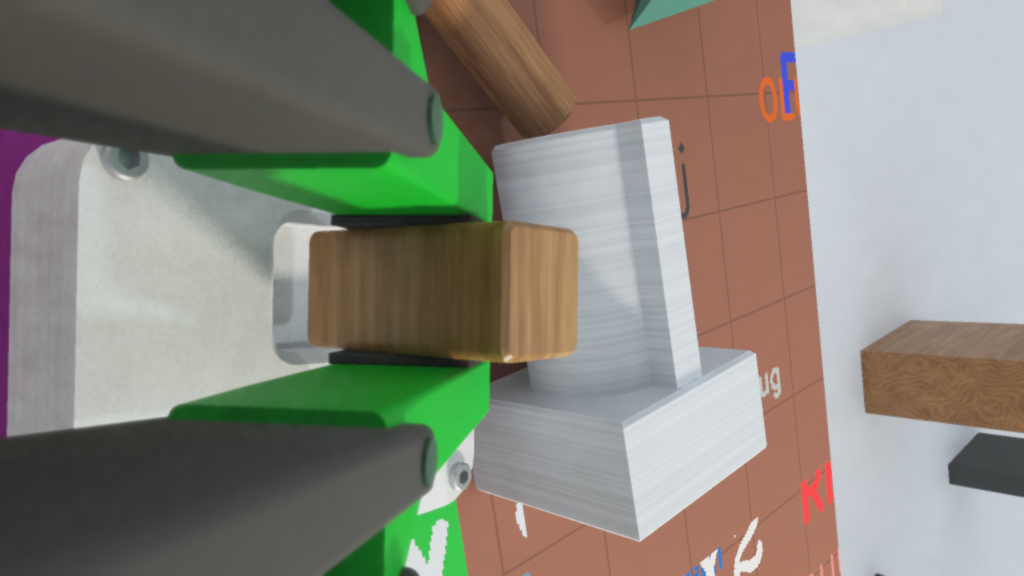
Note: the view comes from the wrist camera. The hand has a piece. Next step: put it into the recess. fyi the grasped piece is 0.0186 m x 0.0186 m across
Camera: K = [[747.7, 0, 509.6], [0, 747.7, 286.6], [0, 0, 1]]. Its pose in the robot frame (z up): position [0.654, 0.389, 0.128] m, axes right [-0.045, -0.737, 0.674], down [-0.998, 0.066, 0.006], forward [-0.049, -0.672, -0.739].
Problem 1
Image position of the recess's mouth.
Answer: [332, 288]
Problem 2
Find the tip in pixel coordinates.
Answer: [349, 289]
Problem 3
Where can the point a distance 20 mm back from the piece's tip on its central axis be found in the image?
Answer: [439, 290]
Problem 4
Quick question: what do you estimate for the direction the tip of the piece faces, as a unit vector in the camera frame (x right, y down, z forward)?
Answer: [-0.81, -0.01, 0.58]
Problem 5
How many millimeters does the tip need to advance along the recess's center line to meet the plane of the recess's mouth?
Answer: 6.1 mm
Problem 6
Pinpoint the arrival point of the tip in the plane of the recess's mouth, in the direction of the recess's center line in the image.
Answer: [325, 289]
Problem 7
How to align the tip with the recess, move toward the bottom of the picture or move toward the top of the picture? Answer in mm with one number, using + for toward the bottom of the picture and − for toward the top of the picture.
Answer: -0.2
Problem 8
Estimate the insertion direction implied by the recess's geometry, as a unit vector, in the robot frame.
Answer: [0.02, 0.20, -0.98]
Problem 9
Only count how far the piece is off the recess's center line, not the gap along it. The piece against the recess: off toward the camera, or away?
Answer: toward the camera
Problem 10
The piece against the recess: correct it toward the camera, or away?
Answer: away
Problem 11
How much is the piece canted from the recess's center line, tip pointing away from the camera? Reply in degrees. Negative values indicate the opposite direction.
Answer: 0
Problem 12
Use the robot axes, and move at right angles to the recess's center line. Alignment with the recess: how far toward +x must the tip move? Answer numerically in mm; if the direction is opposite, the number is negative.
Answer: 0.1
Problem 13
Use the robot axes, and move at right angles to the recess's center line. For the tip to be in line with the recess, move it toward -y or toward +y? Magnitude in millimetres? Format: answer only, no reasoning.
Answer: -y, 1.7 mm
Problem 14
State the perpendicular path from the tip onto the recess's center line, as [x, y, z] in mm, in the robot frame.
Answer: [0.1, -1.7, -0.3]
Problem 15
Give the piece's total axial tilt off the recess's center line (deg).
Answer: 0°
